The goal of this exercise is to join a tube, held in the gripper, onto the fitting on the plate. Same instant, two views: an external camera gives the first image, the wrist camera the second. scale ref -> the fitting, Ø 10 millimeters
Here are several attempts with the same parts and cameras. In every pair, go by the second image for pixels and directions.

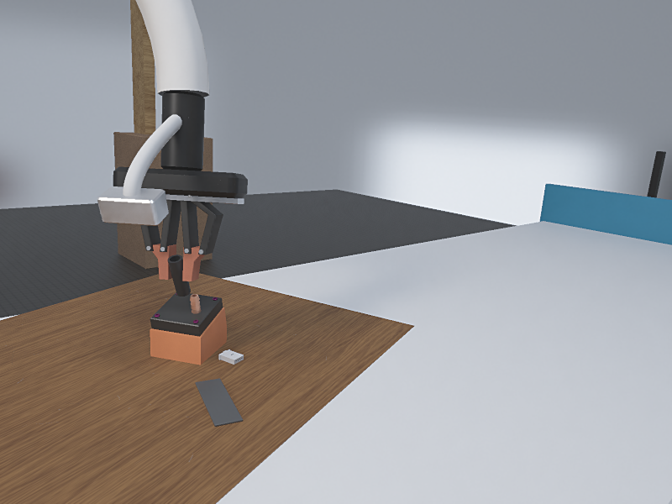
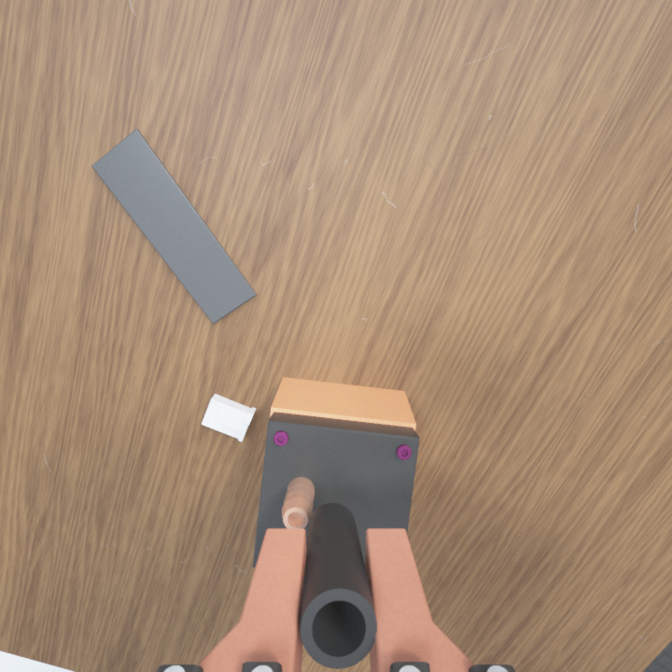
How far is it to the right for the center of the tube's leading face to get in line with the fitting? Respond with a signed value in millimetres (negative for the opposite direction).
-12
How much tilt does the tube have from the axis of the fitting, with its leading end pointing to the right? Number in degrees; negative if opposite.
-1
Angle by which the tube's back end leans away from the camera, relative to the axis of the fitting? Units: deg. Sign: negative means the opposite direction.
-7

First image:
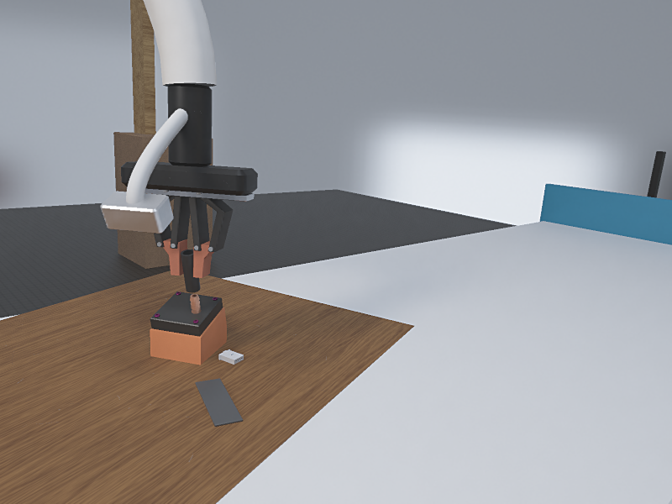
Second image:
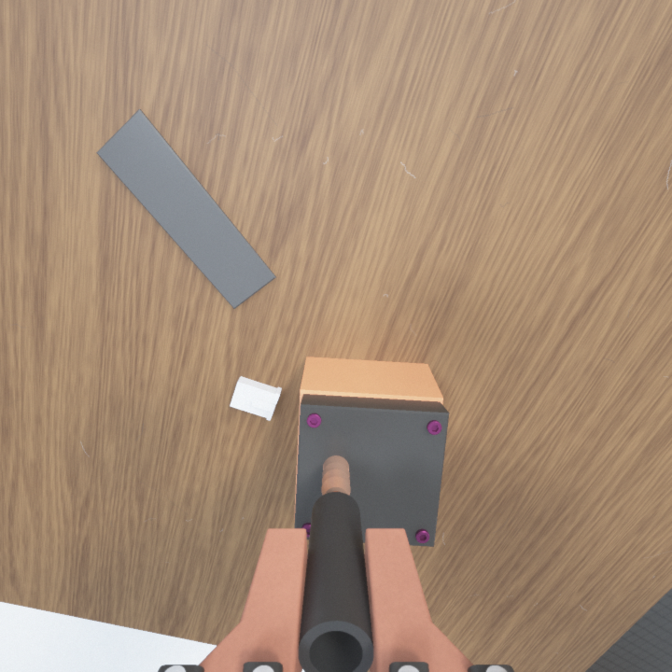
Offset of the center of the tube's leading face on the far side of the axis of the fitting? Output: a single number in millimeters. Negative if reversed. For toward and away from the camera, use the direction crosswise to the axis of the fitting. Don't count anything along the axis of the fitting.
0
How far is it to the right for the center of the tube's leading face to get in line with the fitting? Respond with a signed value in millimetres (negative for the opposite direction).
0
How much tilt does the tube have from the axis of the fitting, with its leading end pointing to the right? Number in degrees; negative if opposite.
0
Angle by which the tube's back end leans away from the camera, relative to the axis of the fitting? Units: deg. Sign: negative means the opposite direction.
0

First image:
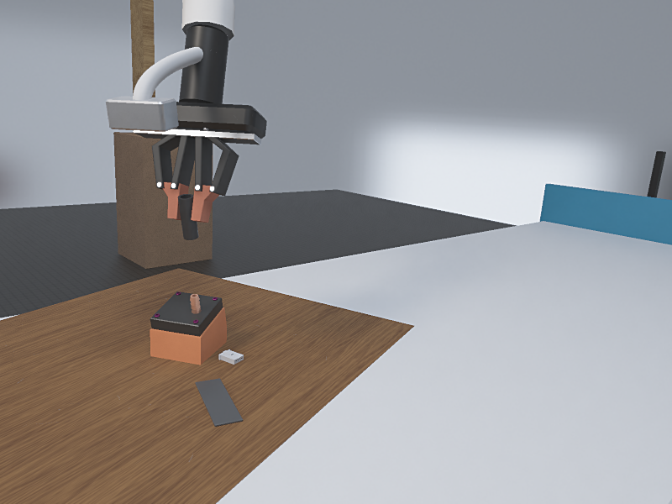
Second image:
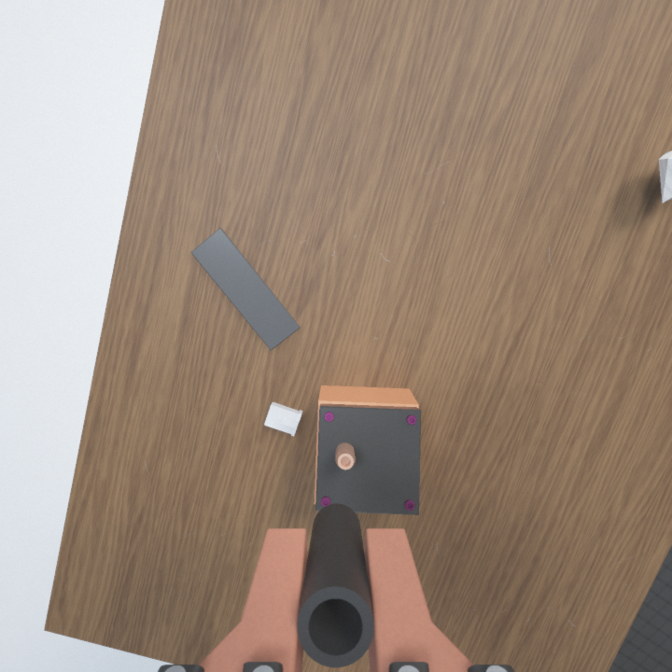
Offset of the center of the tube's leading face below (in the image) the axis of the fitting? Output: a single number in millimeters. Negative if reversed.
3
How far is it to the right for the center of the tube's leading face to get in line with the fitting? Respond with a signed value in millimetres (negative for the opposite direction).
4
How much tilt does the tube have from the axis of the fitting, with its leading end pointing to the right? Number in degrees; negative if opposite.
0
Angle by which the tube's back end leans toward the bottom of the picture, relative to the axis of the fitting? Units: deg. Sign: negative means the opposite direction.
0

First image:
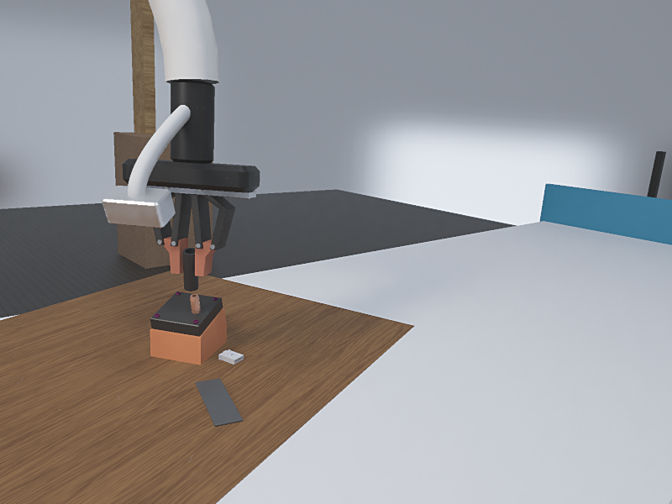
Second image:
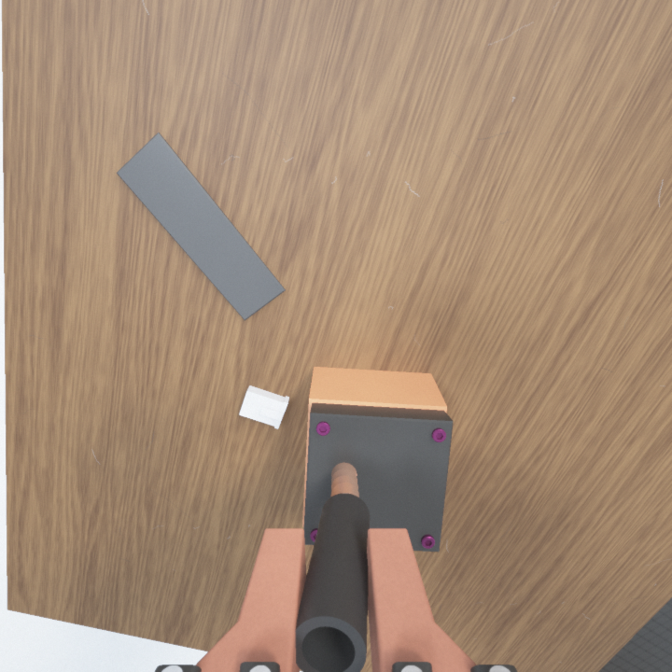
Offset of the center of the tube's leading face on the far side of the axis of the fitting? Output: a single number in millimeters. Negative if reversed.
-4
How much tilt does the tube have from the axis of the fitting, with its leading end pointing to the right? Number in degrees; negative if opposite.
6
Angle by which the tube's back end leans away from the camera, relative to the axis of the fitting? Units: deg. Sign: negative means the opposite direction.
0
